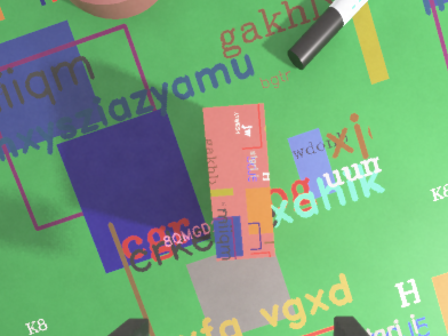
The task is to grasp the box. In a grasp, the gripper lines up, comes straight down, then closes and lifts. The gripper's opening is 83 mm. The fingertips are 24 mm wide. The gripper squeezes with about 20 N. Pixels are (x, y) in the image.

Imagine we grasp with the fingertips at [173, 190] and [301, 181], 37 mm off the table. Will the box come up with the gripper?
Yes
